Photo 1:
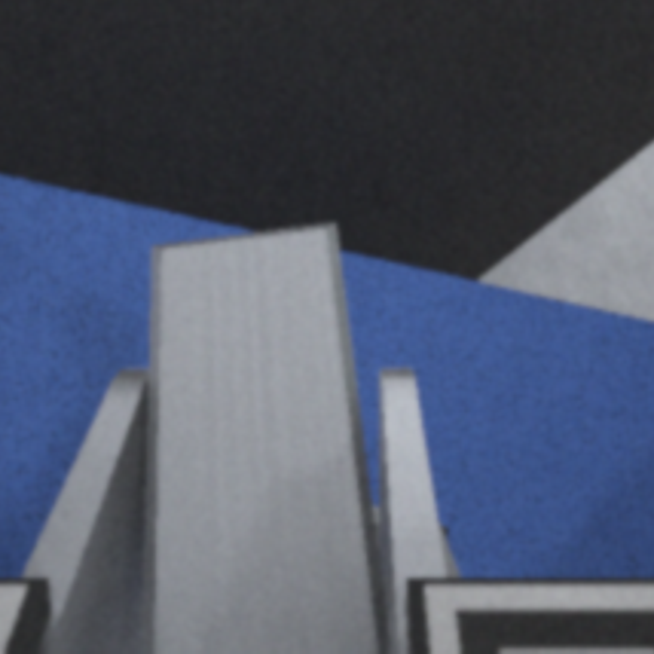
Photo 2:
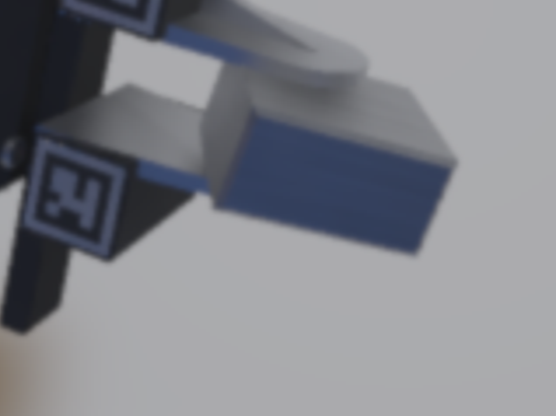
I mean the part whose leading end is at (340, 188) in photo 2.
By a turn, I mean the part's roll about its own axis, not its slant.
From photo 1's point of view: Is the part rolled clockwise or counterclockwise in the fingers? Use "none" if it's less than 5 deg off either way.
counterclockwise

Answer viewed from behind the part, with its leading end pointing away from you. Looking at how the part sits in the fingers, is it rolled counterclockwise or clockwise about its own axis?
counterclockwise
